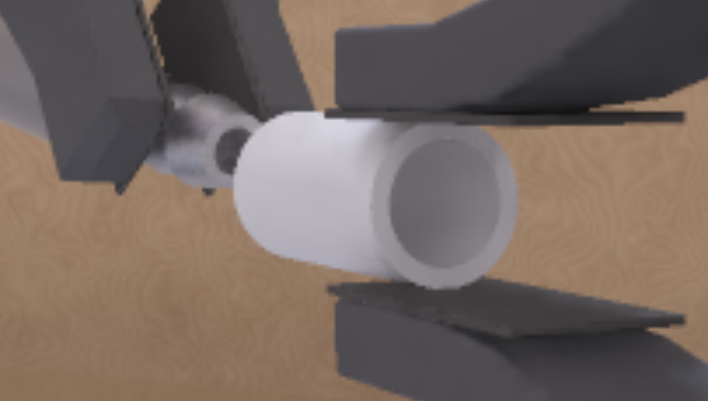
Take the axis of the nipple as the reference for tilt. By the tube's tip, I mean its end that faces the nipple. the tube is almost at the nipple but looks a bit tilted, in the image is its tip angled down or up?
its tip is angled down.

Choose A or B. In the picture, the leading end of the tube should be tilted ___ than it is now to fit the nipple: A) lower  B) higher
B

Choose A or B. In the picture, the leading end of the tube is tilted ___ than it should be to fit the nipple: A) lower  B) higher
A

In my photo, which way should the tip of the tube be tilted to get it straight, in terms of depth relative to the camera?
Toward the camera

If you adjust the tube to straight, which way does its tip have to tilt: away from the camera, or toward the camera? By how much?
Toward the camera, 10 degrees

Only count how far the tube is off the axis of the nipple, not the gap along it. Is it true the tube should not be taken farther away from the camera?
No

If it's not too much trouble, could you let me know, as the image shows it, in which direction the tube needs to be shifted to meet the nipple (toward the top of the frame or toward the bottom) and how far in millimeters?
Toward the top of the frame, 1.0 mm

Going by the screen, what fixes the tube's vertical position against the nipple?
Bring it higher
